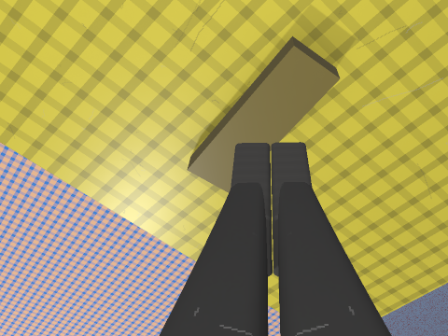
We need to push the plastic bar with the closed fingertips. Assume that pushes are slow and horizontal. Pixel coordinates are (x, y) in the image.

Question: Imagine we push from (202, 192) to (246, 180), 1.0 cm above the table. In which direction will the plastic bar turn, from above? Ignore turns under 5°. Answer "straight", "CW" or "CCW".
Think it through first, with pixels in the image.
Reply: In the image, it goes mostly right.
The center of mass is at (258, 121).
The push's line passes below the center of mass.
Pushing right, below the center of mass, turns it counterclockwise.
Answer: CCW
